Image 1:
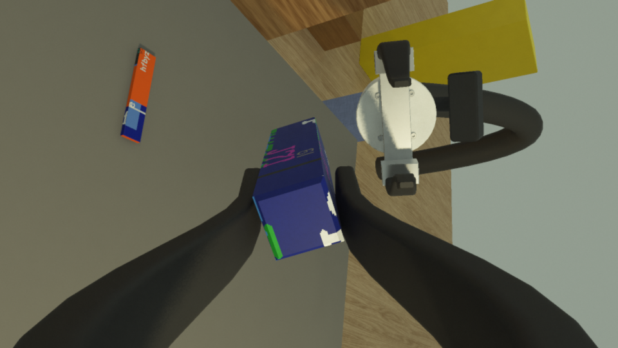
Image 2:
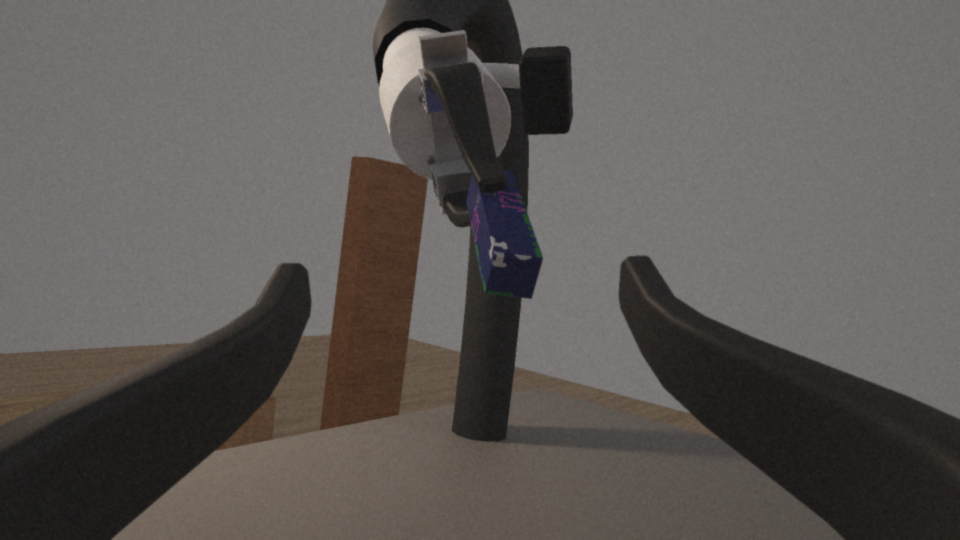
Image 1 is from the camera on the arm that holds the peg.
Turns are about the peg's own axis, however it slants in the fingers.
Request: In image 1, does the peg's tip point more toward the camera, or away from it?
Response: Away
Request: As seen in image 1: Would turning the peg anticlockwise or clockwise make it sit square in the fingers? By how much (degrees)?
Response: Clockwise, 16°
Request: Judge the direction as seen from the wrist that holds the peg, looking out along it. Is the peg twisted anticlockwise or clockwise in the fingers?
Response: Anticlockwise
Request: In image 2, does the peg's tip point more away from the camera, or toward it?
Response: Toward
